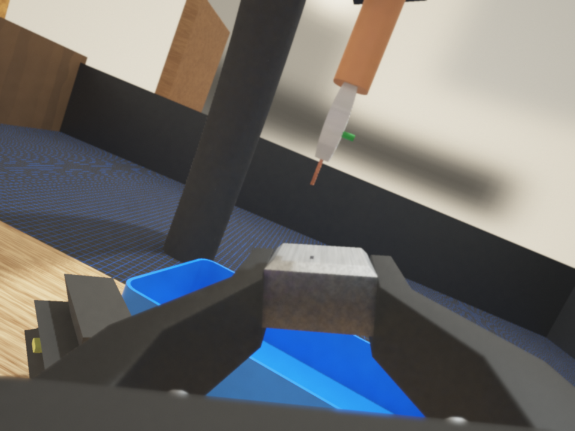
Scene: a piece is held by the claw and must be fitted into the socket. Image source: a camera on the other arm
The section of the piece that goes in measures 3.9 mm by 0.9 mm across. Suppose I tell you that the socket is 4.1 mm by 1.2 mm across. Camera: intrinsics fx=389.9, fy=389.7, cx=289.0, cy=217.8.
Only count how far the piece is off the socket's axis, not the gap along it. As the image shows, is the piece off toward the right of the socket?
No
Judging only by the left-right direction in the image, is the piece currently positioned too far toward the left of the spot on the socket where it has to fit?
Yes
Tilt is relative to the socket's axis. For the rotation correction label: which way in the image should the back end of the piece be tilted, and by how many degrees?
Left, 18.6°
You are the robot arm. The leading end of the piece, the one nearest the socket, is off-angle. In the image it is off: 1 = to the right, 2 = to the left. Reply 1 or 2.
2
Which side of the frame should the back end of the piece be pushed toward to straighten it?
Left
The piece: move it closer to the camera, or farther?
Closer
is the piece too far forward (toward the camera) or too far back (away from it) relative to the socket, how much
too far back, 3.6 mm
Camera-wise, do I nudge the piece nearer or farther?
nearer
